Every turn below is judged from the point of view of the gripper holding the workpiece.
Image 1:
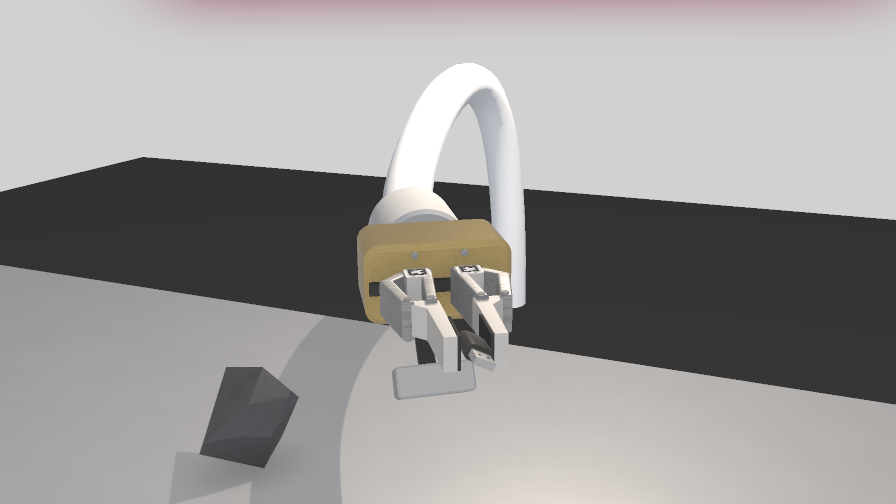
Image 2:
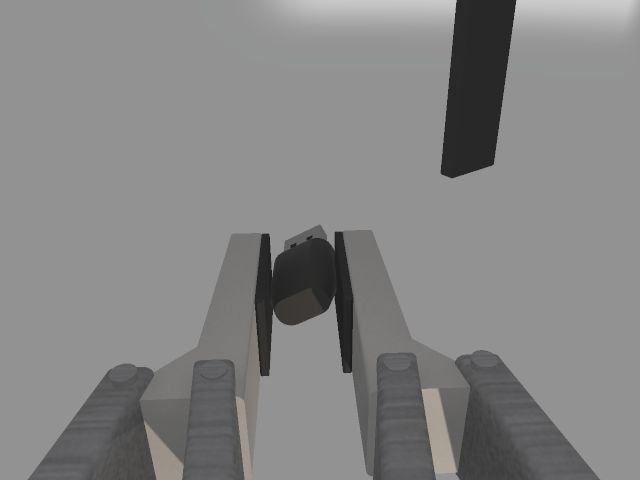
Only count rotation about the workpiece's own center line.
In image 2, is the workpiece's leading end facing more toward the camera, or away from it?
Away
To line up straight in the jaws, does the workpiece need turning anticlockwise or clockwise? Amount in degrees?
28° clockwise
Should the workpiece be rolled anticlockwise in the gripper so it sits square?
No
